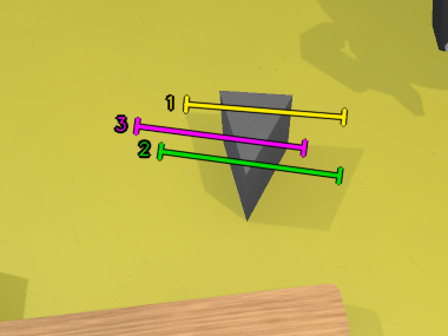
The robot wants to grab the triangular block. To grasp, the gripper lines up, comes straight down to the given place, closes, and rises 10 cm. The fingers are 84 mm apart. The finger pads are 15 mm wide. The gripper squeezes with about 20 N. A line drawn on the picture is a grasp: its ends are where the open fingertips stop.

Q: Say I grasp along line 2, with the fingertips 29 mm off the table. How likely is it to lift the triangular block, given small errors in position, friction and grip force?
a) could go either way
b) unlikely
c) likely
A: c
